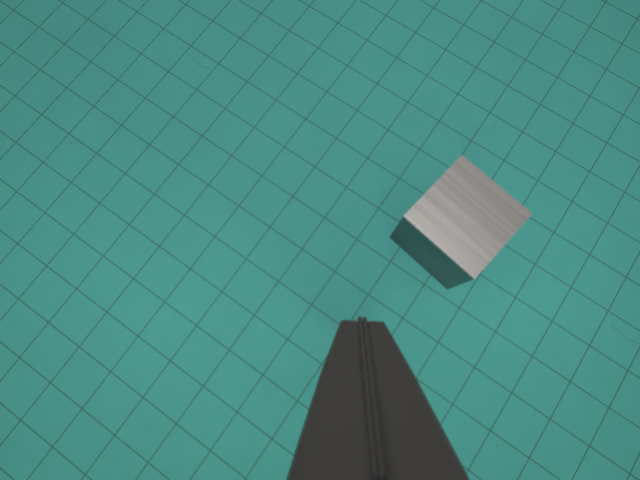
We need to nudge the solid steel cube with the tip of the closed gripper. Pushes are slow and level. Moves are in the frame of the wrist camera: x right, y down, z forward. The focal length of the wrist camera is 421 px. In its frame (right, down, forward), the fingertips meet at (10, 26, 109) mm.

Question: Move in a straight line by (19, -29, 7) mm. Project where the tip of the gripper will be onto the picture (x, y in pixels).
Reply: (427, 228)

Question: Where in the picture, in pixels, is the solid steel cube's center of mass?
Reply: (454, 226)

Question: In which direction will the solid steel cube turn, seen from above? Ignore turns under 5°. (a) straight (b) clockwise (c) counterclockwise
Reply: b
